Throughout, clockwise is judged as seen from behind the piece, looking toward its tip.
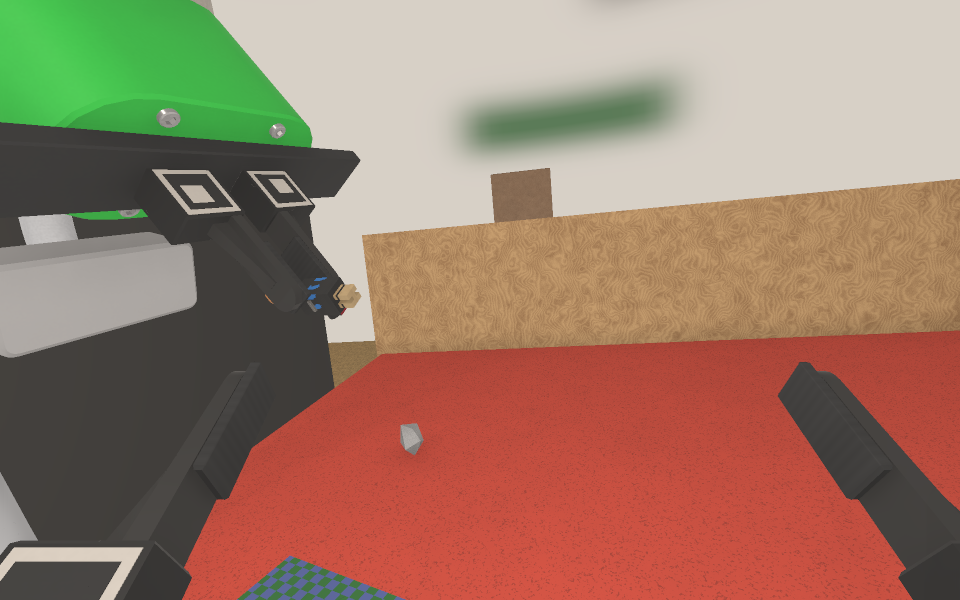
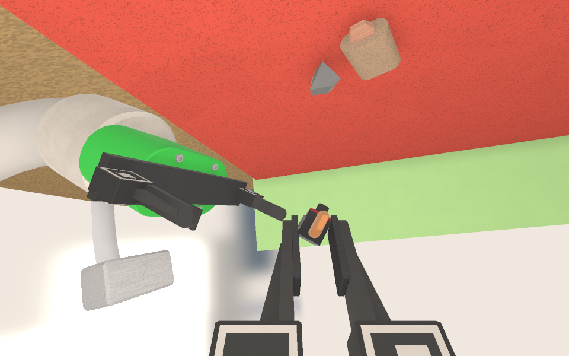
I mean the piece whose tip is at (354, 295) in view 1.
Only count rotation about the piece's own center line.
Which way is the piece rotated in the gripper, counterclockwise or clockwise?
Clockwise

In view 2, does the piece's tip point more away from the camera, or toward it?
Away
